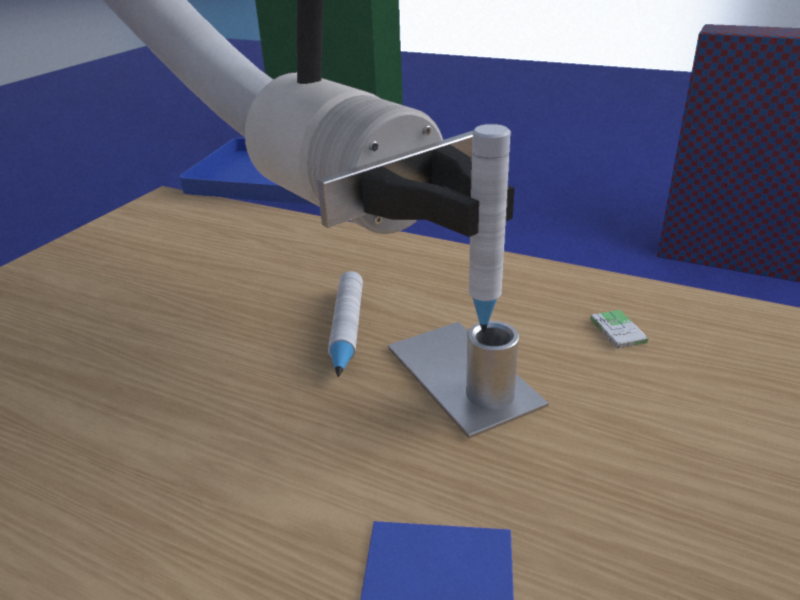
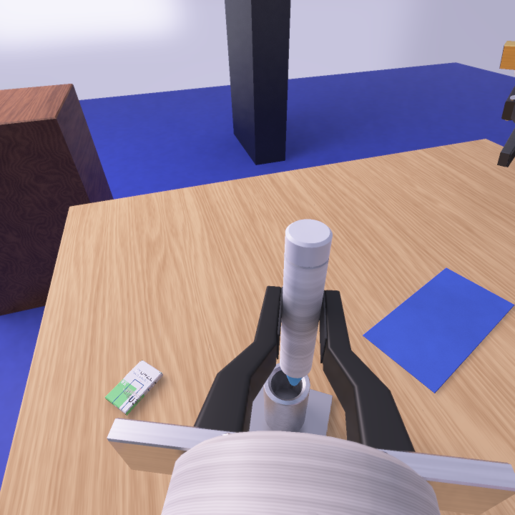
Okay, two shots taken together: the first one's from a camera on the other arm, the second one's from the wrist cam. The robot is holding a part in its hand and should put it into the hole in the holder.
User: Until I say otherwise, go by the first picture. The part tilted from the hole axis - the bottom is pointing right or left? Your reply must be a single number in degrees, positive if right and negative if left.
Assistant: 0

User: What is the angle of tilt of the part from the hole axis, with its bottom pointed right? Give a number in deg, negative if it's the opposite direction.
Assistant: 0

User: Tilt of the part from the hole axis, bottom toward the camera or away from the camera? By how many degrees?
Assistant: 0 degrees
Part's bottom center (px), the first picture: x=483, y=331
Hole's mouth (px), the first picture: x=493, y=334
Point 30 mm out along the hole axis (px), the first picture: x=495, y=282
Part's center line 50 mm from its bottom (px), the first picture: x=487, y=242
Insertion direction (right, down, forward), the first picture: [0.03, 0.85, 0.53]
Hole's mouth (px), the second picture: x=286, y=382
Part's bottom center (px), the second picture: x=293, y=387
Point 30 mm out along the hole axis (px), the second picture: x=289, y=351
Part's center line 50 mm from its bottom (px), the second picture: x=299, y=329
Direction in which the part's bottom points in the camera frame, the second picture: [0.02, 0.76, 0.65]
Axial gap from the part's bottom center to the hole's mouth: 1.8 mm
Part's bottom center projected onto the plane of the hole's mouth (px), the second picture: x=293, y=388
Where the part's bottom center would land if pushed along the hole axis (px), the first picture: x=483, y=334

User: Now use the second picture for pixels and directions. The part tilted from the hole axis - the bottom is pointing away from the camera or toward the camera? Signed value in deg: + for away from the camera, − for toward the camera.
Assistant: 0
